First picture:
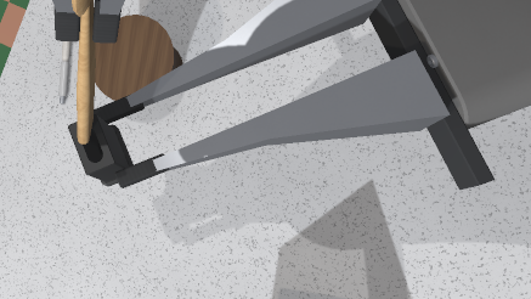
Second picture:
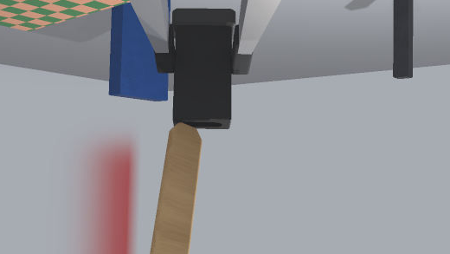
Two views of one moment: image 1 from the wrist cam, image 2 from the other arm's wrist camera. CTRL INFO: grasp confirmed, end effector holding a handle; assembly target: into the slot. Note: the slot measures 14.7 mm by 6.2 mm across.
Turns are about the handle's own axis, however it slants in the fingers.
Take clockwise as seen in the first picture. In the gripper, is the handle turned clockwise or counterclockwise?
clockwise
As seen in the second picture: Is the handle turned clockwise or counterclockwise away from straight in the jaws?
clockwise
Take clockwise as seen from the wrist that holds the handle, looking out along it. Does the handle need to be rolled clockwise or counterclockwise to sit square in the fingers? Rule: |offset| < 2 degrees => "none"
counterclockwise
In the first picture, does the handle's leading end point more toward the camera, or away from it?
away
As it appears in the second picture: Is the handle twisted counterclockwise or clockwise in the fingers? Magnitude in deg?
clockwise, 8 degrees
